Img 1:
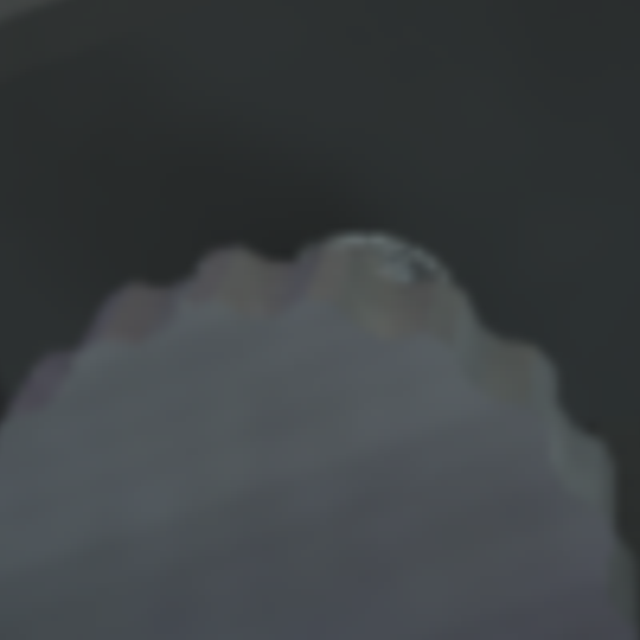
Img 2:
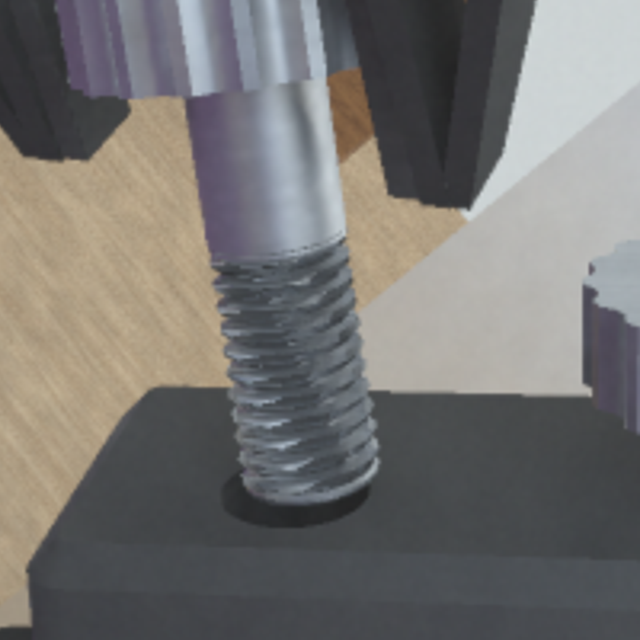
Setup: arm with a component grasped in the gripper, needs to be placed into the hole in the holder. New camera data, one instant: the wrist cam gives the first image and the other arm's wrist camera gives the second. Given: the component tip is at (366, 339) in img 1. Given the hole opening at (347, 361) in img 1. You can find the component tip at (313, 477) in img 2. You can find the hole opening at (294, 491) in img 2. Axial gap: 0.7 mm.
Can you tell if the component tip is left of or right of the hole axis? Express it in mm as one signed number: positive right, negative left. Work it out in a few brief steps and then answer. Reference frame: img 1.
Leading end at (366, 339), hole at (347, 361)
Gap along the axis ≈ 0.7 mm
Pushed straight in, it lands at (365, 335)
Its miss has a component of 21.5 px right
Scale that way ≈ 22.11 px/mm
Offset = 21.5 / 22.11 = 1.0 mm
Final answer: 1.0
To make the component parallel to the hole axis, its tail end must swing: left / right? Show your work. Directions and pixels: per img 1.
Leading end at (366, 339)
30 mm back along its center line: (302, 571)
If it were straight, that would be at (399, 571)
The difference has a component of 95.9 px left
At about 27.7 px/mm, that's 95.9 / 27.7 = 3.5 mm
Its tail end leans asin(3.5 / 30) = 7° that way, so its leading end points right
Final answer: right
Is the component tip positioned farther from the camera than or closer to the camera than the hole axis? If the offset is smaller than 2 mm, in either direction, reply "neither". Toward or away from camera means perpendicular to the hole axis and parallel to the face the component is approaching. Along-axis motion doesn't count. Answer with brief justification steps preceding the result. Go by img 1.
Img 1: leading end at (366, 339), hole at (347, 361)
Img 2: leading end at (313, 477), hole at (294, 491)
Let g be the gap along the axis, d the offset away from img 1's camera, and s the offset to the right in img 1
s ≈ 1.0 mm
In img 1 it looks -0.8 mm out along the axis: 0.28 g + 0.96 d - 0.01 s = -0.8
In img 2 it looks 0.9 mm out along the axis: 0.89 g - 0.42 d - 0.19 s = 0.9
Solving: g = 0.7 mm, d = -1.0 mm
Final answer: neither
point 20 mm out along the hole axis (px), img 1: (364, 506)
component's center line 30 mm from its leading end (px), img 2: (251, 66)
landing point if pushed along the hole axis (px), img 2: (313, 486)
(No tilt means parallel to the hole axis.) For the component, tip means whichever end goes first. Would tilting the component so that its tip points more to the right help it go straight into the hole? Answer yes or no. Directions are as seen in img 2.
no
